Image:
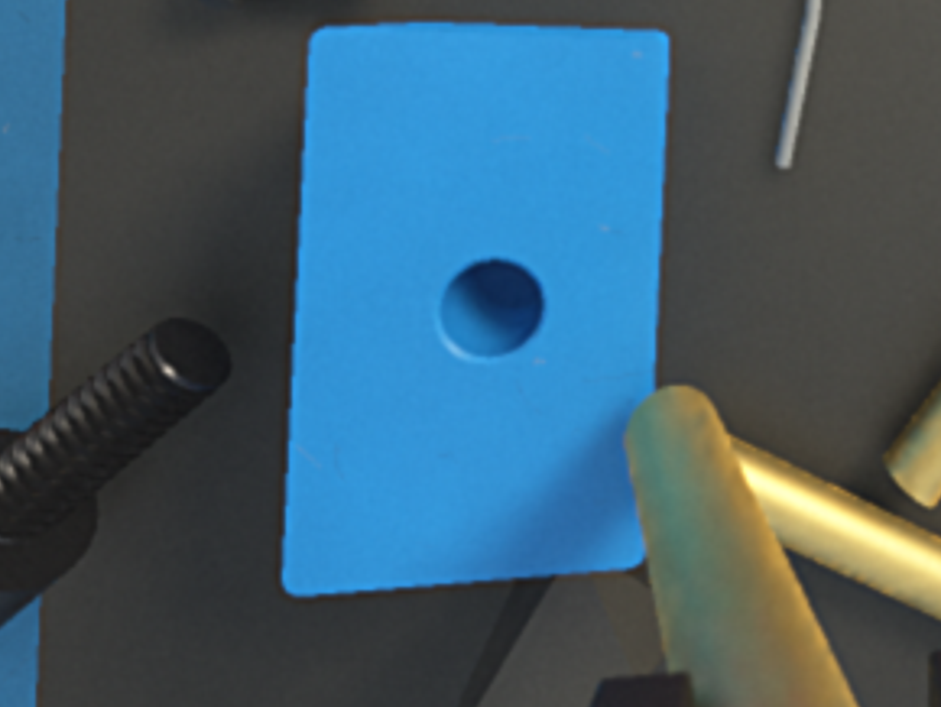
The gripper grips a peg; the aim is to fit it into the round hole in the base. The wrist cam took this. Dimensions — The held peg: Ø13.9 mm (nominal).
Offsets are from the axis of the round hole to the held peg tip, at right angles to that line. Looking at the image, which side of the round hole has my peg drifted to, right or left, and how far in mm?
Right, 30.5 mm
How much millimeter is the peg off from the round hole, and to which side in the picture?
30.5 mm to the right
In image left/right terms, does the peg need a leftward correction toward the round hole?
Yes
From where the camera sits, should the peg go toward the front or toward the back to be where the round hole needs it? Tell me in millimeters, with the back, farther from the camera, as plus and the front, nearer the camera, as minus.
-11.8 mm
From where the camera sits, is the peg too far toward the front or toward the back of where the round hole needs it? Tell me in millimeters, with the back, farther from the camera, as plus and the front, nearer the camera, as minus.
+11.8 mm
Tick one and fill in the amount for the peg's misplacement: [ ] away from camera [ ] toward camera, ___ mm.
Away from camera, 11.8 mm
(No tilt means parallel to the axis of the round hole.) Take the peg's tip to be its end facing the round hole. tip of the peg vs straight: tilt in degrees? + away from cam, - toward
+6°
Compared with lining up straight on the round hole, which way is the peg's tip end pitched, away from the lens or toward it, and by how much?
Away from the lens, 6°
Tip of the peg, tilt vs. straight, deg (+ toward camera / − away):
-6°
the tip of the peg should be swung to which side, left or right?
right
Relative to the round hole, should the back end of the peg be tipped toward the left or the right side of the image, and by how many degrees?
Toward the left side, 7 degrees
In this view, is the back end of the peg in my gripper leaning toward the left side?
No
